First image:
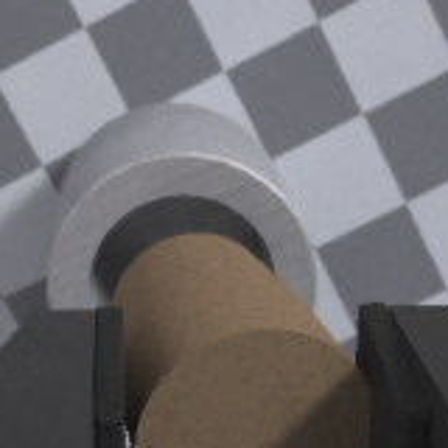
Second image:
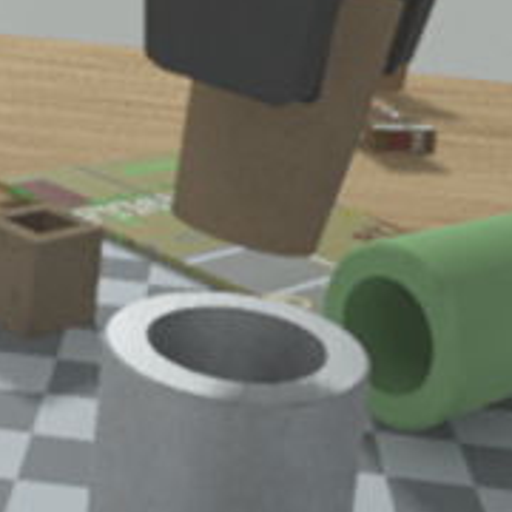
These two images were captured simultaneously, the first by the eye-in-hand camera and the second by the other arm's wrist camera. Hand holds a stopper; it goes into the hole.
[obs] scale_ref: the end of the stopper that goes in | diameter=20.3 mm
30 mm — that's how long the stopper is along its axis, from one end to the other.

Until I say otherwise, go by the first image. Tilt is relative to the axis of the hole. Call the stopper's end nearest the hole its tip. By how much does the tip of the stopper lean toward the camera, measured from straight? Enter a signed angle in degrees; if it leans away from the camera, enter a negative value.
8°
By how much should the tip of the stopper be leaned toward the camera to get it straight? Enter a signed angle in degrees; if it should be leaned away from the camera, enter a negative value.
-8°
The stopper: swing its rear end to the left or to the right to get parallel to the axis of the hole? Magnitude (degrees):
Left, 7°
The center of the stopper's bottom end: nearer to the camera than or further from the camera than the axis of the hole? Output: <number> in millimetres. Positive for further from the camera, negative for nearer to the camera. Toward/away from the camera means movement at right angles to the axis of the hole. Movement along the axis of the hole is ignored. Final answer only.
-1
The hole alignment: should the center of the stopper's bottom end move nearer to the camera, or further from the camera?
Further
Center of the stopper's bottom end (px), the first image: (192, 310)
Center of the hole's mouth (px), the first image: (182, 286)
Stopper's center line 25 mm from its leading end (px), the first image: (245, 417)
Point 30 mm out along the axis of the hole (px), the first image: (196, 372)
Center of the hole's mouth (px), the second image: (236, 341)
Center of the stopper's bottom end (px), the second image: (242, 229)
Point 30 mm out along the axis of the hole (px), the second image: (263, 80)
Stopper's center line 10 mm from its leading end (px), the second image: (266, 143)
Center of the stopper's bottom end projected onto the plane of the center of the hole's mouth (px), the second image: (231, 338)
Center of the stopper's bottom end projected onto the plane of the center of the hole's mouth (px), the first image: (186, 278)
